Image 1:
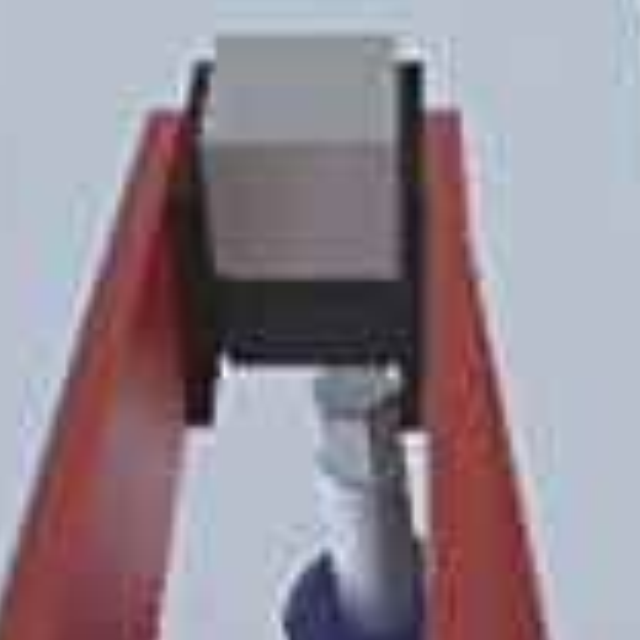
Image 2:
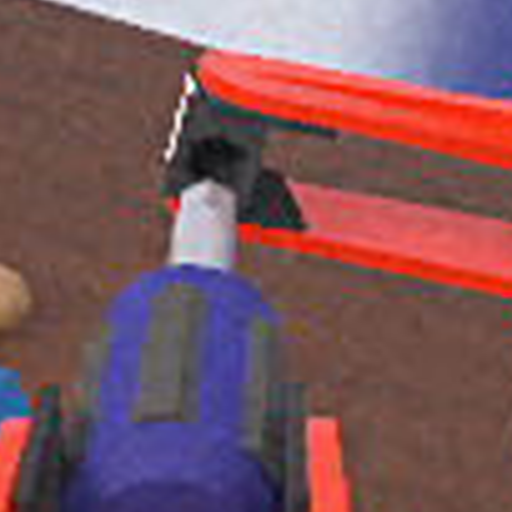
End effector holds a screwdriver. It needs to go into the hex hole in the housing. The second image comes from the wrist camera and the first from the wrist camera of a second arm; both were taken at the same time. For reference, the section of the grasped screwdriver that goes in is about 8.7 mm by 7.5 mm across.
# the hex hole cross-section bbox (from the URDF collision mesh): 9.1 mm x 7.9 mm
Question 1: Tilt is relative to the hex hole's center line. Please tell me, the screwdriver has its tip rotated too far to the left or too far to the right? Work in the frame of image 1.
Too far to the left.

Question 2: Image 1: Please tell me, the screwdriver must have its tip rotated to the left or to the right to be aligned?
To the right.

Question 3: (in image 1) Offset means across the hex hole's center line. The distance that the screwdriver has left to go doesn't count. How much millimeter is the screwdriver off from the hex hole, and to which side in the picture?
2.8 mm to the right
